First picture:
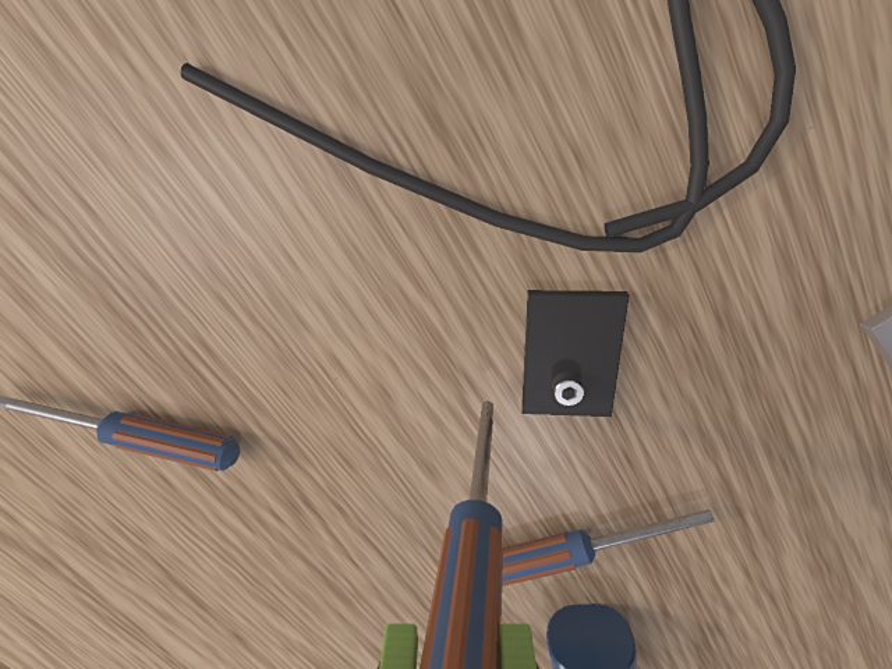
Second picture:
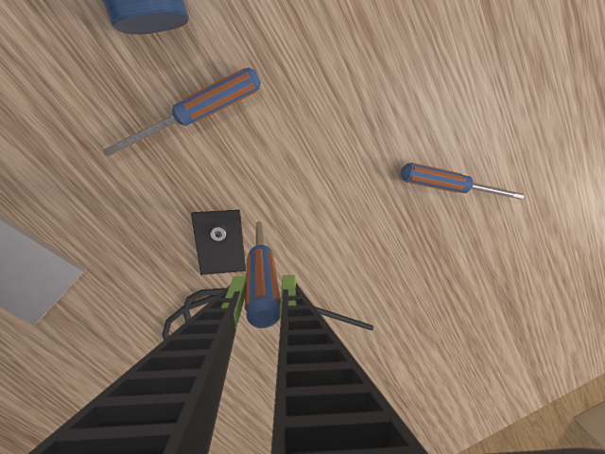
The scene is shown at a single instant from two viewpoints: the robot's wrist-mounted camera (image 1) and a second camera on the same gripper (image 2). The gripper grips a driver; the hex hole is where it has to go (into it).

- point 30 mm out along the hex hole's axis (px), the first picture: x=584, y=446
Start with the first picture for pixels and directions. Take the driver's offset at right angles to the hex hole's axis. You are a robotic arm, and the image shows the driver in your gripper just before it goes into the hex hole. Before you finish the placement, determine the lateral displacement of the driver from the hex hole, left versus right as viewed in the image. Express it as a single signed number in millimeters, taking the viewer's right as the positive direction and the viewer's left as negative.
-30.2 mm
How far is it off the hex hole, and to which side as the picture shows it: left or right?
30.2 mm to the left
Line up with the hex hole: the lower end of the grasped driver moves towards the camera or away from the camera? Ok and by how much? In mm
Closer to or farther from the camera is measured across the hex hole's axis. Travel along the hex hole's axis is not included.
towards, 1.8 mm
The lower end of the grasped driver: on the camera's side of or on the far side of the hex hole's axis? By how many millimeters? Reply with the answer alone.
far side, 1.8 mm
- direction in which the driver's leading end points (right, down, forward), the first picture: [0.12, -0.40, 0.91]
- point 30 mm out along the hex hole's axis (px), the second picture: x=211, y=252
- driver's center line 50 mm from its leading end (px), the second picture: x=260, y=253
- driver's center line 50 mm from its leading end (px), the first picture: x=477, y=508
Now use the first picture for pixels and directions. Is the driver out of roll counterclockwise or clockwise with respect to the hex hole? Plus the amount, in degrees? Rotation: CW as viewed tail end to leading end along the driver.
Unclear from this view: somewhere between 10° clockwise and 19° counterclockwise. I'd look again from closer, or from another side.
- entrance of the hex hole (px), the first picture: x=569, y=393
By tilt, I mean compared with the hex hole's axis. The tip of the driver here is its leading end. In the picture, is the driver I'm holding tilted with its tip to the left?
No
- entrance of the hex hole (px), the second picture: x=218, y=234
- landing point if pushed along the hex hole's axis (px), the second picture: x=258, y=223
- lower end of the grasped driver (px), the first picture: x=487, y=405
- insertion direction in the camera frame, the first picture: [0.08, -0.39, 0.92]
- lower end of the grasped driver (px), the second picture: x=258, y=224
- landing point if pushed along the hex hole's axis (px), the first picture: x=487, y=405
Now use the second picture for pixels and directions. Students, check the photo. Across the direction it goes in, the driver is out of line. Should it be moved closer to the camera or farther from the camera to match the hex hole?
Farther
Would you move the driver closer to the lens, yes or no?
No
